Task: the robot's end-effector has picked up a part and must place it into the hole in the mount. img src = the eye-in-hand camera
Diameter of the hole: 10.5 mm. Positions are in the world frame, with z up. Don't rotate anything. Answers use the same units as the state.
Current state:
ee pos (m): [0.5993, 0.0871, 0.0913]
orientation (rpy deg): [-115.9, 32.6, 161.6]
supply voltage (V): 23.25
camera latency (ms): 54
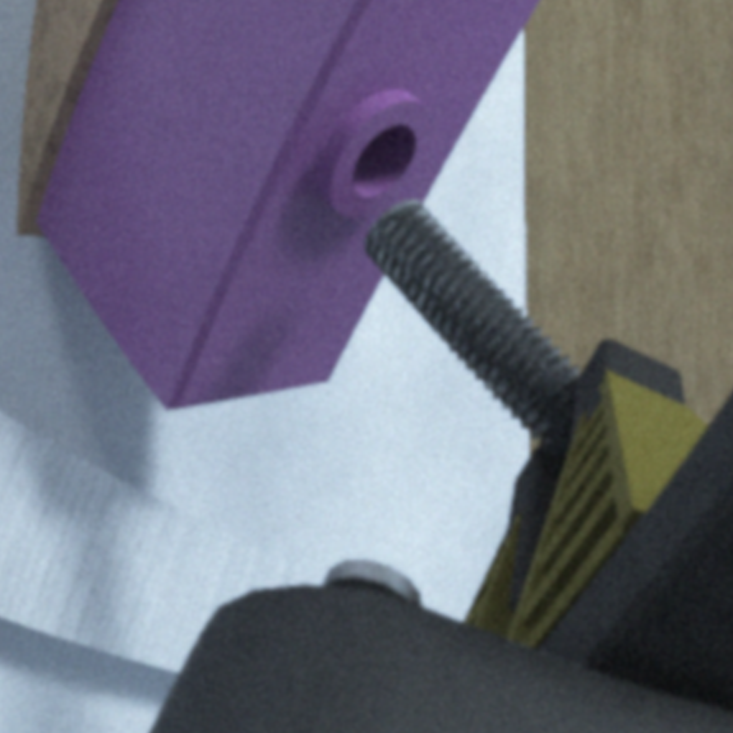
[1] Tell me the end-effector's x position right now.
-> 0.5993
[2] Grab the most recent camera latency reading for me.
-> 54 ms
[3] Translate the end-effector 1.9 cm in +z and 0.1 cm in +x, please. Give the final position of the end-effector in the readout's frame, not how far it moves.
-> [0.6003, 0.0871, 0.1103]
